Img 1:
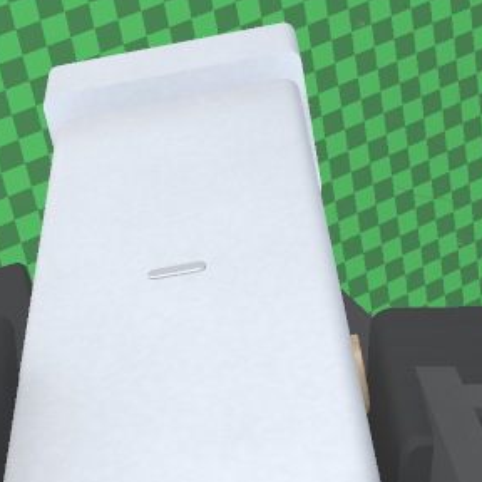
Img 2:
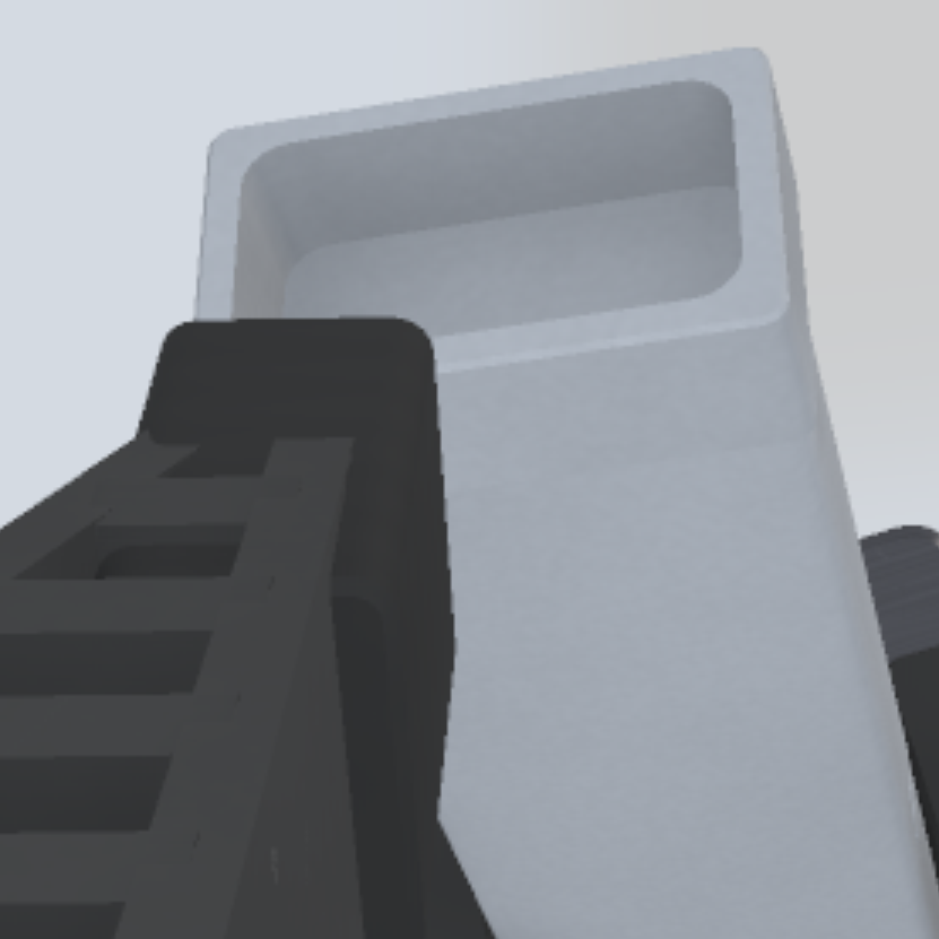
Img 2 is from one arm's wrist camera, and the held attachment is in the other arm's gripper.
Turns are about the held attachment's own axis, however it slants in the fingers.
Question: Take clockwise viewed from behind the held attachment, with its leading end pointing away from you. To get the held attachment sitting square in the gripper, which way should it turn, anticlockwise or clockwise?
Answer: clockwise

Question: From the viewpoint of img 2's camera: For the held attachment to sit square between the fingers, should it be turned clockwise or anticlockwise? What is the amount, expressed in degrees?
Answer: anticlockwise, 10°
